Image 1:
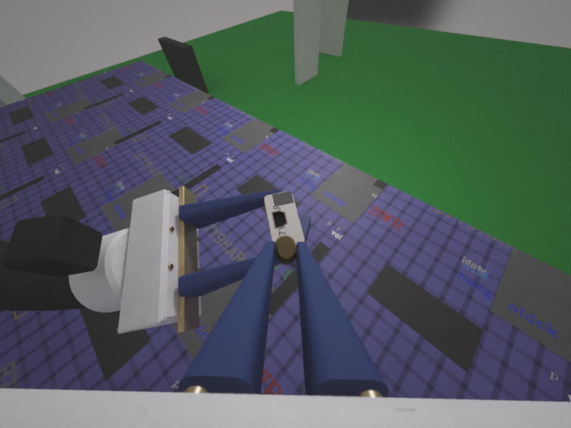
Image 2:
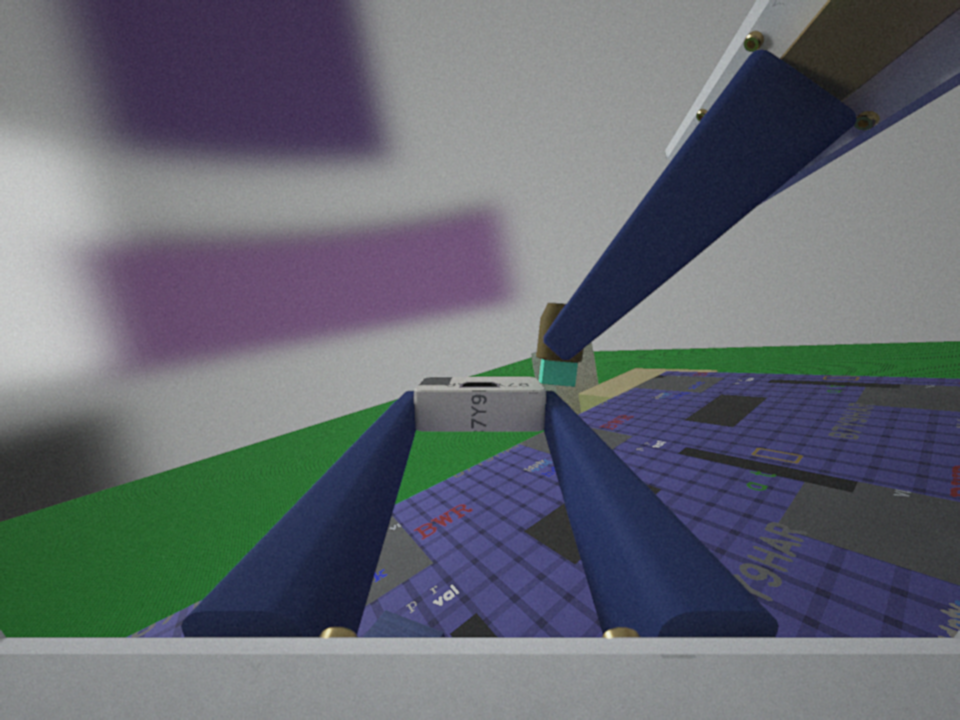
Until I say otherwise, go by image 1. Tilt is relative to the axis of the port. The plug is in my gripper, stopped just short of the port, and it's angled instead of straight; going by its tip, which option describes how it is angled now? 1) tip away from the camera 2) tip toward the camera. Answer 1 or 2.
1

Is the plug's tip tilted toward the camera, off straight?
No.

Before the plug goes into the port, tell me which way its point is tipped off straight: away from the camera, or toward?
Away

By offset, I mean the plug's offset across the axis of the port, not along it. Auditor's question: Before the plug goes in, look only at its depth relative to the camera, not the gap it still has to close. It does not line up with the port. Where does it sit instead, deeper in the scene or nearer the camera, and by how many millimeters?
Nearer the camera, 30.3 mm
